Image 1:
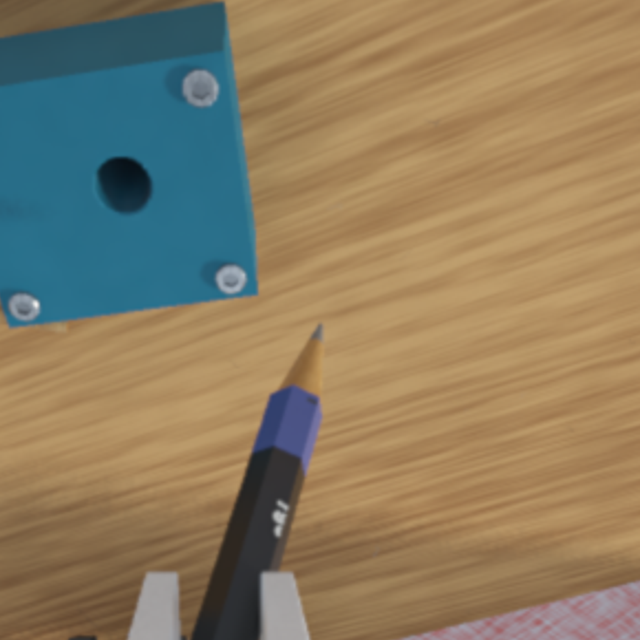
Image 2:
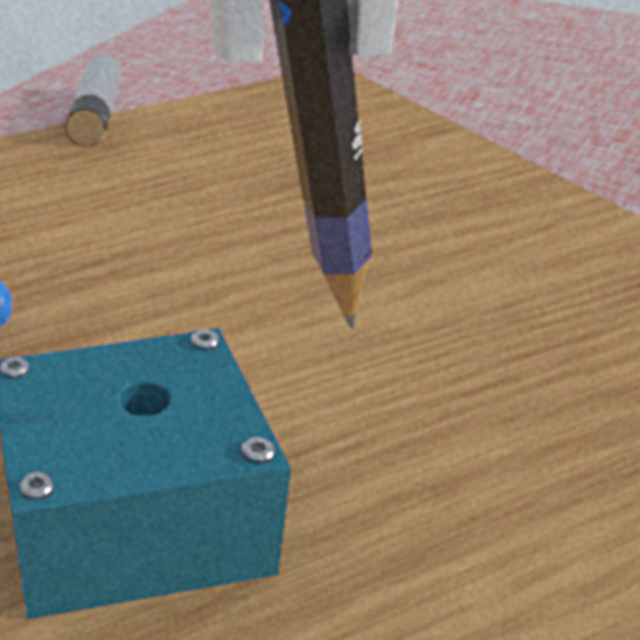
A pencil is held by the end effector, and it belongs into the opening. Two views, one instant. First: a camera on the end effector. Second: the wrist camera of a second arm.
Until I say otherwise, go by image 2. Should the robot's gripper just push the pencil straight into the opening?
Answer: No. Tilt the pencil's tail end 12° right and 16° away from the camera, pivoting on its leading end. Move the pencil 43 mm left and 6 mm away from the camera. Then slide it straight in.
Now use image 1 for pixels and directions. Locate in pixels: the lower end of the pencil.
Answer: (320, 325)
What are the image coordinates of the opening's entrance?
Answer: (122, 186)
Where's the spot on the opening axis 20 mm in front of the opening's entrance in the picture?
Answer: (114, 229)
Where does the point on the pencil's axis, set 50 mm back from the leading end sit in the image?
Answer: (259, 528)
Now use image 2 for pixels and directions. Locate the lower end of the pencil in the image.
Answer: (351, 326)
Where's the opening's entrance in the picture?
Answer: (144, 397)
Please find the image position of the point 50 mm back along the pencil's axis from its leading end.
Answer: (325, 137)
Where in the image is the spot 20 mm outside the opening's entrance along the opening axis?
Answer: (144, 328)
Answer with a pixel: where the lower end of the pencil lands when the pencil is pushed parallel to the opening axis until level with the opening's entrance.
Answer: (335, 434)
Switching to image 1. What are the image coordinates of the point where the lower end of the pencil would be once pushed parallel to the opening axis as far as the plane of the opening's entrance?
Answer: (311, 256)
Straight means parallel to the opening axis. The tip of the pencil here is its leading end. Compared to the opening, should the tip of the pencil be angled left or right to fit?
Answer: Left.
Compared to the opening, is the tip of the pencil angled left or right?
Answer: Right.
